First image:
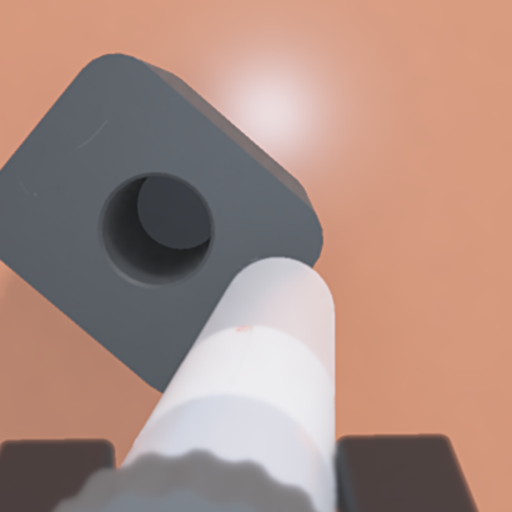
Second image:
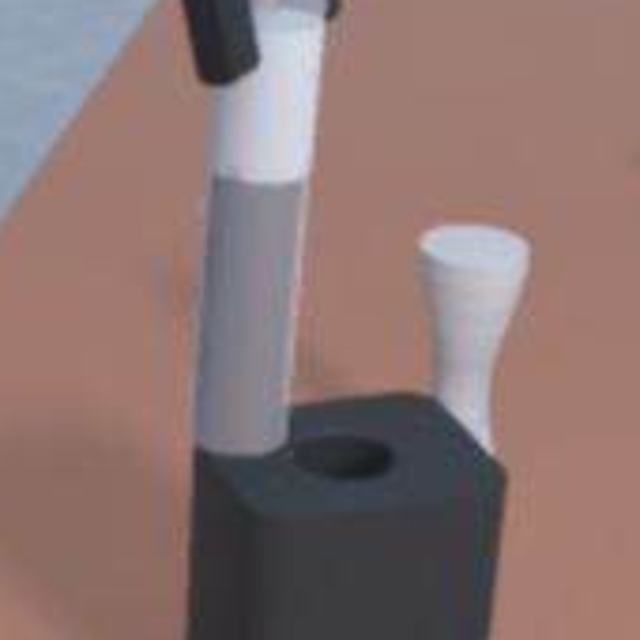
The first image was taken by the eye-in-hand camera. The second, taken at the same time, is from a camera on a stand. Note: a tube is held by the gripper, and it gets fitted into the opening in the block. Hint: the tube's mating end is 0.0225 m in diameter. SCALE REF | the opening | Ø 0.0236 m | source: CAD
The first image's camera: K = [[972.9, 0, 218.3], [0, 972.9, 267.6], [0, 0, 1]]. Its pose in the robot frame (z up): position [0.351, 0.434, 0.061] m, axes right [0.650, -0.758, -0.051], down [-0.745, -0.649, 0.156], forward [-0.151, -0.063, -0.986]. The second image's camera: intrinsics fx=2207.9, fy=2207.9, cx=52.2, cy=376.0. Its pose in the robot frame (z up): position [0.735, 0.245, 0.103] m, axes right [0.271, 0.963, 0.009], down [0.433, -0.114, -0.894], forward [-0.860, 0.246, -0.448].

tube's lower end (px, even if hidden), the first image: (278, 311)
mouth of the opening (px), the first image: (156, 231)
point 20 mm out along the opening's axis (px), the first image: (144, 243)
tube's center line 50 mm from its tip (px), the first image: (260, 378)
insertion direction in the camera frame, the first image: [0.05, -0.16, 0.99]
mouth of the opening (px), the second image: (343, 454)
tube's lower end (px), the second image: (235, 437)
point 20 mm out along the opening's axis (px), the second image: (349, 378)
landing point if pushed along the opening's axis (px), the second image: (232, 481)
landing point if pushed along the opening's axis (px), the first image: (278, 300)

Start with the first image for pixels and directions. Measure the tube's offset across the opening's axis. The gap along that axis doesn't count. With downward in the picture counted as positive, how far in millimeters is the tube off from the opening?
+14.9 mm

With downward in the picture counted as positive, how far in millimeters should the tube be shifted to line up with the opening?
-14.9 mm

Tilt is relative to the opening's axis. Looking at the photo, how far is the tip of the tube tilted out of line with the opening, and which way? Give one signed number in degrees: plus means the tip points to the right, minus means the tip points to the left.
4°

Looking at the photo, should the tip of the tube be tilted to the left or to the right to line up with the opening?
To the left.

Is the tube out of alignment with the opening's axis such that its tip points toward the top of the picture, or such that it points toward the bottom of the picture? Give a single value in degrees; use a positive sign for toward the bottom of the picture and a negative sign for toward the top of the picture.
0

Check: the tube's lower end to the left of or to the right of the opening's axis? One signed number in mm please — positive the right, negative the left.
26.2

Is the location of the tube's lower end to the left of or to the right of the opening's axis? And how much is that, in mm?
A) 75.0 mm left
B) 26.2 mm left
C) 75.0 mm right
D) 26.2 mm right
D
